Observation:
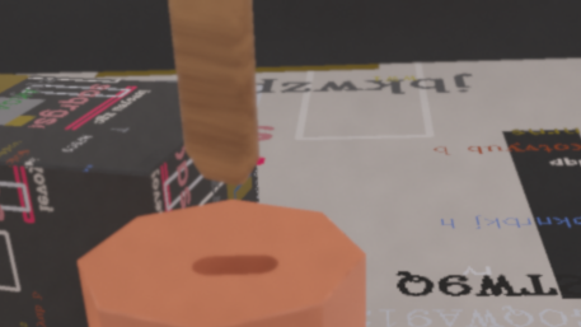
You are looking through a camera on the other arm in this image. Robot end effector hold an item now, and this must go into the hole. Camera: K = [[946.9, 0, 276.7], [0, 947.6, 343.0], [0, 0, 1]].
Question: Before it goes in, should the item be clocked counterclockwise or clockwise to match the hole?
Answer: counterclockwise
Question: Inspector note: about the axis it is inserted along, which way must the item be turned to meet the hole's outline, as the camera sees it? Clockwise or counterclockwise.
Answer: counterclockwise
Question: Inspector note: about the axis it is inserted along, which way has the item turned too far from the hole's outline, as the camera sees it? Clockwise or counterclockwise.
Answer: clockwise
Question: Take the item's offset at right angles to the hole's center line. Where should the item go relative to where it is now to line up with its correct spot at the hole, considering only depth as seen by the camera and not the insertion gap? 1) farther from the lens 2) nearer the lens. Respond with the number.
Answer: 1
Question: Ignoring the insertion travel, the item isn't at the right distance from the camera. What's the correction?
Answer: Move it farther from the camera.
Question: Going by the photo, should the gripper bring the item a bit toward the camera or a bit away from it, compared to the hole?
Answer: A bit away from the camera, 5 mm.
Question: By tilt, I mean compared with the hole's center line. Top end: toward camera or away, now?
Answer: toward
